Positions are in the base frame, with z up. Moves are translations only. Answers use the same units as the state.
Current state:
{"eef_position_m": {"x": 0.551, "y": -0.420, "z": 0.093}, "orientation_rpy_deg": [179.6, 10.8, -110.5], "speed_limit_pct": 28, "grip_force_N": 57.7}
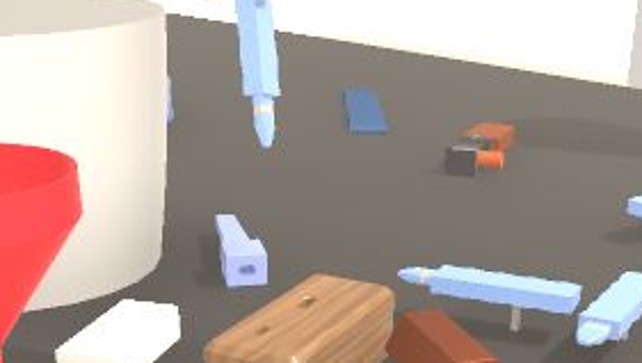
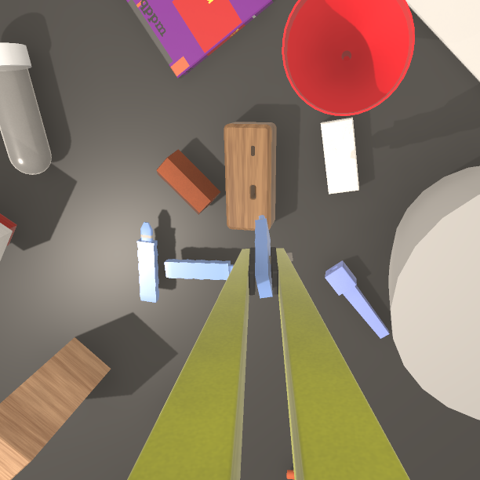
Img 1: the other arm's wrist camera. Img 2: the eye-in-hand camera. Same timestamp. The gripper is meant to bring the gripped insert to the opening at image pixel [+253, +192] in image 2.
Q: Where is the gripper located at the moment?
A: {"x": 0.551, "y": -0.420, "z": 0.093}
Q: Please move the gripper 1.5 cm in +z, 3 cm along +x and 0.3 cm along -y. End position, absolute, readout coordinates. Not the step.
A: {"x": 0.581, "y": -0.423, "z": 0.108}
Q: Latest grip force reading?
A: 57.7 N
